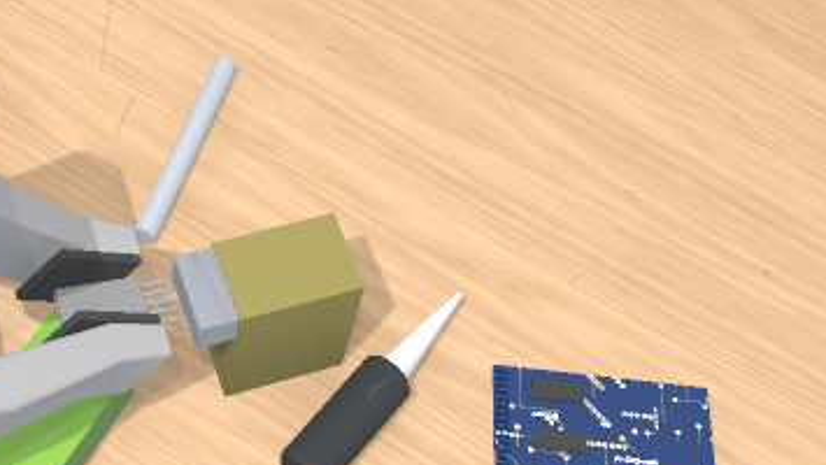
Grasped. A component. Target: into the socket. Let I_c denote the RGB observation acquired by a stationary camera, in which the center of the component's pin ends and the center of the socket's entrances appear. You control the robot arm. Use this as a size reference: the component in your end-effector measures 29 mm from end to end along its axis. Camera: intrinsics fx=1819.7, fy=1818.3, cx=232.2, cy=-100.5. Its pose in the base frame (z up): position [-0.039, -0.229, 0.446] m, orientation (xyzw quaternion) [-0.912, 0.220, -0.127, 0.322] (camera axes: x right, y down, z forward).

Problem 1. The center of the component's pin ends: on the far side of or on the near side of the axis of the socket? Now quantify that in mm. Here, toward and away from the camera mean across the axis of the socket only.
Hard to tell from this view: probably between 8 mm to the near side and 4 mm to the far side. A closer look or another angle would help.
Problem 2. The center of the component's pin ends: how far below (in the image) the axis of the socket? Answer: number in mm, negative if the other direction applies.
-1
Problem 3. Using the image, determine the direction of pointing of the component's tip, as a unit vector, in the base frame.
[0.96, -0.18, -0.19]
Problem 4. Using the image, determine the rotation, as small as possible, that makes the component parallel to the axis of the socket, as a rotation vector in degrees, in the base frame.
[-2, -11, 0]
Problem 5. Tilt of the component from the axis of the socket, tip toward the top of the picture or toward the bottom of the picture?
down
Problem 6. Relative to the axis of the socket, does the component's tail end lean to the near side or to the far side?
near side
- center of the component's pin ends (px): (173, 299)
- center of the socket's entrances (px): (184, 302)
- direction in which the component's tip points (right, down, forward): [0.91, -0.06, 0.41]
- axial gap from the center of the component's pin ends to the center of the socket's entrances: 2 mm
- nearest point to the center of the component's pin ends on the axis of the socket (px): (175, 305)
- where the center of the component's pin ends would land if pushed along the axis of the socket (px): (182, 297)
